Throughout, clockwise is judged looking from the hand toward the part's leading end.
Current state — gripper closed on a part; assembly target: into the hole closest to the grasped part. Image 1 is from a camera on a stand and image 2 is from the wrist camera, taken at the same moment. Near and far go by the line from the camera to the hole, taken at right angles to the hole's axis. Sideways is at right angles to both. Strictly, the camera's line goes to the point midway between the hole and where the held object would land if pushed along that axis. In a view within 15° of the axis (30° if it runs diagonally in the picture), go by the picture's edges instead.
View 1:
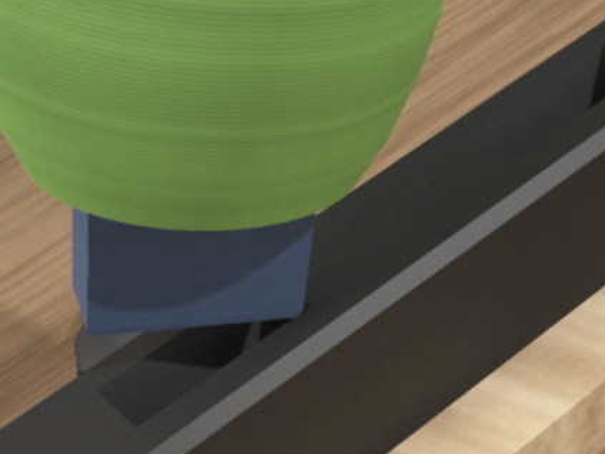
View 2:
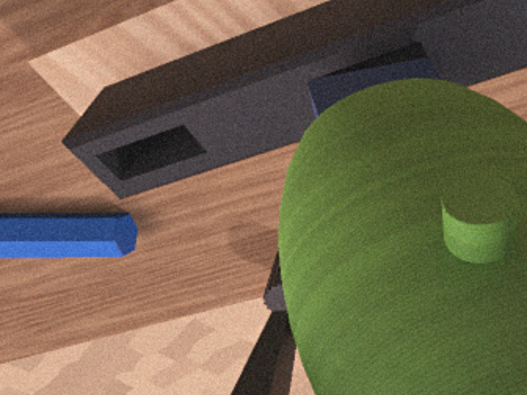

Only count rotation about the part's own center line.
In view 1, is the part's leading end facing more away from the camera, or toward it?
Away

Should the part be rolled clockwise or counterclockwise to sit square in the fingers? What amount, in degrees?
Clockwise, 1°
